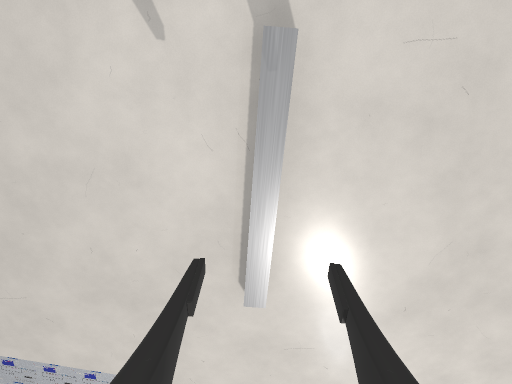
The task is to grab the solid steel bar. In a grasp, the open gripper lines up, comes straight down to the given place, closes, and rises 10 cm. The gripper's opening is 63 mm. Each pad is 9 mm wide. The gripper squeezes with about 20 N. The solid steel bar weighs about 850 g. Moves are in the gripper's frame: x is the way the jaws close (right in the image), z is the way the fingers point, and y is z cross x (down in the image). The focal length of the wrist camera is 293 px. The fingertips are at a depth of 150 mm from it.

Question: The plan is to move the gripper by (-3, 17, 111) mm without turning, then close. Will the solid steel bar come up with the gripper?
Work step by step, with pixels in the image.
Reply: Open fingertips: (226, 196) and (298, 198)
Their height above the table: 7 mm
Way in: clear.
The fingers overlap it by 12 mm from their tips.
Width at the pads: 22 mm
Once gripped, the pads press on it head-on.
Weight: about 850 g
Center of mass: (264, 193), 5 mm horizontally from the middle of where it's gripped
The pads can hold that.
Answer: Yes.
